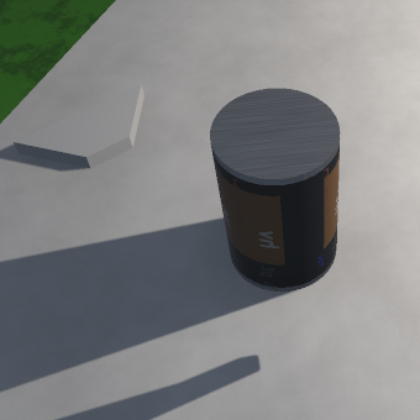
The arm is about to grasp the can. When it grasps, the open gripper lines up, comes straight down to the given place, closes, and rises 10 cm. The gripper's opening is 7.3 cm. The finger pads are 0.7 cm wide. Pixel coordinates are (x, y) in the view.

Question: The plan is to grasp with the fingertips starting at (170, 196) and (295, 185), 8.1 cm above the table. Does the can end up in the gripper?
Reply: No
